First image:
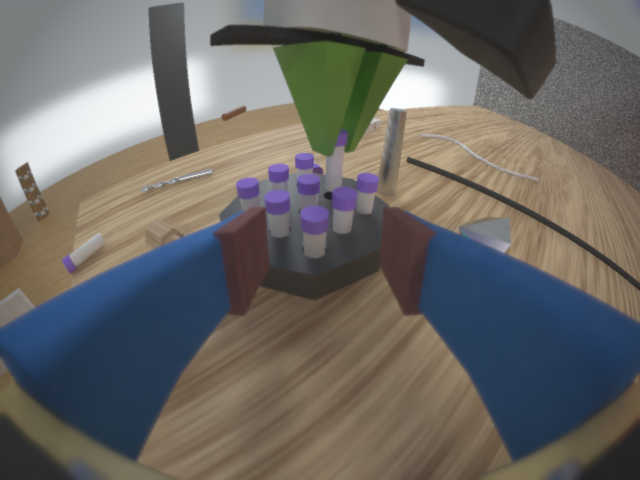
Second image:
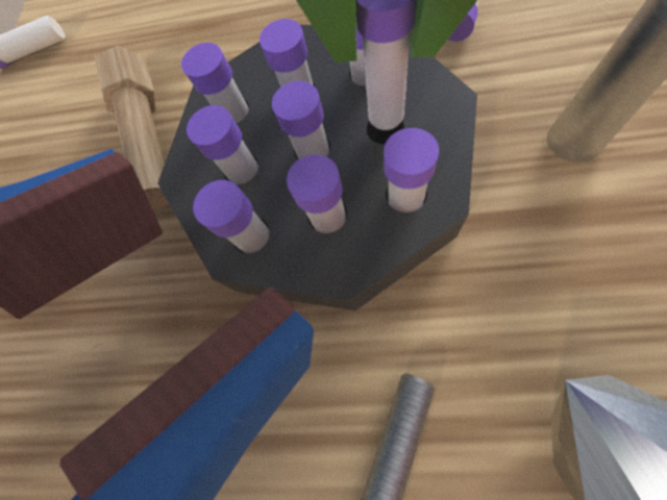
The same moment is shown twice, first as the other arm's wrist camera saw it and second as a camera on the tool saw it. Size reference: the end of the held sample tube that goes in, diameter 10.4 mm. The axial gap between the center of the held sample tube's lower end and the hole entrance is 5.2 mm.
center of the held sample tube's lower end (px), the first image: [333, 188]
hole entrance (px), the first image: [332, 195]
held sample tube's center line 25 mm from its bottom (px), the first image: [335, 151]
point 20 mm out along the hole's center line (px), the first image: [333, 167]
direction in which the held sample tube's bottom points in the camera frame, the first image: [-0.04, 0.76, 0.64]
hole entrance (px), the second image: [385, 128]
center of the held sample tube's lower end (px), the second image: [386, 116]
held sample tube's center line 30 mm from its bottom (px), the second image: [385, 23]
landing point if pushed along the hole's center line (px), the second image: [386, 127]
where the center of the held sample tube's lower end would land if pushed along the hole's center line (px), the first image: [332, 195]
